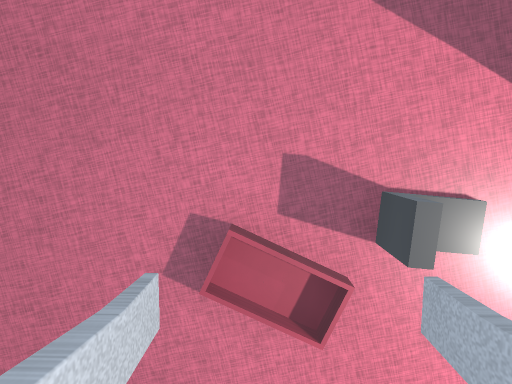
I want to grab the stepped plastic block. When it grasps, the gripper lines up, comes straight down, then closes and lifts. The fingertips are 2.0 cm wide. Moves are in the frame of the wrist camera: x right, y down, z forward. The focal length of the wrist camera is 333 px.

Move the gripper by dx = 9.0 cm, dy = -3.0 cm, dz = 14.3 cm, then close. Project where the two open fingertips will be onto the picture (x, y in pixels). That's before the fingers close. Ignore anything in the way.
(329, 201) and (446, 202)

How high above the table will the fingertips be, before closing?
2.4 cm

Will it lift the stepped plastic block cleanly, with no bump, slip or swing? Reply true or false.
true

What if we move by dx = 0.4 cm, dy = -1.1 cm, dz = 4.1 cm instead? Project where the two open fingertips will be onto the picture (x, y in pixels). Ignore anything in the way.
(192, 249) and (386, 251)

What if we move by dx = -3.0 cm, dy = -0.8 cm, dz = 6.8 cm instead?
(140, 244) and (304, 246)

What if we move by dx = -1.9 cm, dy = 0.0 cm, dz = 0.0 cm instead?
(103, 301) and (366, 304)

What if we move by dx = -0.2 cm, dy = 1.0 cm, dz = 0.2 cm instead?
(153, 328) and (413, 332)

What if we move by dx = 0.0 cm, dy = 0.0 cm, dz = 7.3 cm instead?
(196, 258) and (356, 260)

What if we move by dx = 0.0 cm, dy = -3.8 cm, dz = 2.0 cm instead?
(173, 191) and (397, 193)

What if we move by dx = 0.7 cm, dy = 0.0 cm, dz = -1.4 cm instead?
(167, 316) and (468, 321)
